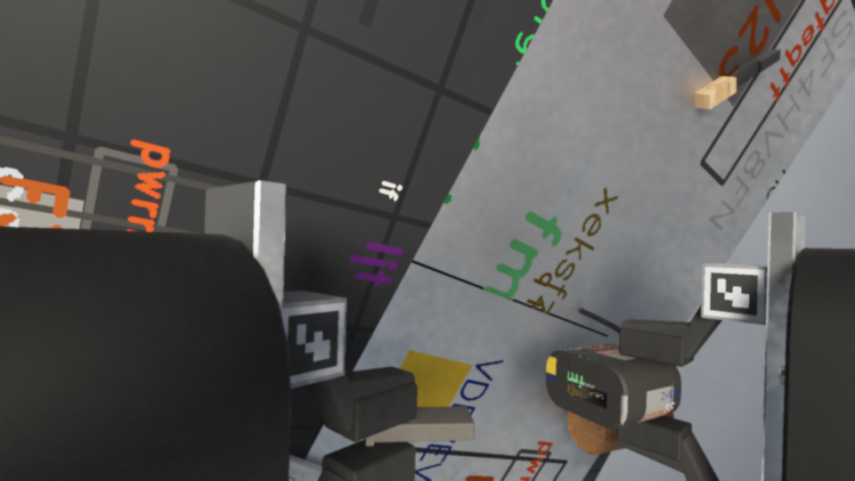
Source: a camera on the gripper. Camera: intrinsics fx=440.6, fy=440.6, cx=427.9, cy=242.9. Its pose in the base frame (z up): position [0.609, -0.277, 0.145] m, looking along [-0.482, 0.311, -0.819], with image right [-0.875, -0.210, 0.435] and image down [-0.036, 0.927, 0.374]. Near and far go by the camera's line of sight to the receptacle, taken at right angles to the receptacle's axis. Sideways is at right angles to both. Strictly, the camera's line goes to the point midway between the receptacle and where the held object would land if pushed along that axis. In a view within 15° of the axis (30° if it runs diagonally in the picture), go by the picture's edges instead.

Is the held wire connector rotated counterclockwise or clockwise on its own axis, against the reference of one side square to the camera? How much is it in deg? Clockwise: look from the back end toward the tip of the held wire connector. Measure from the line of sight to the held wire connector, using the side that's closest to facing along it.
Clockwise, 27.5 degrees

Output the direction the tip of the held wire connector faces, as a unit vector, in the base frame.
[-0.93, -0.13, 0.34]

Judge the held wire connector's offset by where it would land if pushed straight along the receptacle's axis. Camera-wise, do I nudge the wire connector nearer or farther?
farther

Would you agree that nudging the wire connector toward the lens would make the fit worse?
Yes

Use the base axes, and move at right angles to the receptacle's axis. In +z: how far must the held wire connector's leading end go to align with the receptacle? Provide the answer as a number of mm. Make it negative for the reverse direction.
-0.4

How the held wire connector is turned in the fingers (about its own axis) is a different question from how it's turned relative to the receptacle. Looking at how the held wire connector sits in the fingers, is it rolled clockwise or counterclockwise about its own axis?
Clockwise

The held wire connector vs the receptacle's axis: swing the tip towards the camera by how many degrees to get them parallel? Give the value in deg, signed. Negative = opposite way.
-20.5

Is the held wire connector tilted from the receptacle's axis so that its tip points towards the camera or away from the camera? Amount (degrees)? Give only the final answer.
Towards, 20.5 degrees

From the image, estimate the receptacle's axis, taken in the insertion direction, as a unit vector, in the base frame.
[-1.00, 0.00, -0.02]

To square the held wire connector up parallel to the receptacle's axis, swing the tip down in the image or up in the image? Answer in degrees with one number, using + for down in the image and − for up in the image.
-10.2

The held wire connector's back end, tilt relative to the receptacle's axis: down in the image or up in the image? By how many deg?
Up, 10.2 degrees
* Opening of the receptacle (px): (593, 396)
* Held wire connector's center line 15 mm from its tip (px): (417, 423)
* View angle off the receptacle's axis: 41.9 degrees
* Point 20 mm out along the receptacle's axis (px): (551, 405)
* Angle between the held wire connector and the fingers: 40.6 degrees
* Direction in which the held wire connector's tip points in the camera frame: [0.99, 0.04, 0.13]
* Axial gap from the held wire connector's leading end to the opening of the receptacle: 52.0 mm
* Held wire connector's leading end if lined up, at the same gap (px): (469, 423)
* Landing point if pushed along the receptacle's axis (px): (594, 395)
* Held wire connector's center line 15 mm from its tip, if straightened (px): (424, 432)
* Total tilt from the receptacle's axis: 22.8 degrees
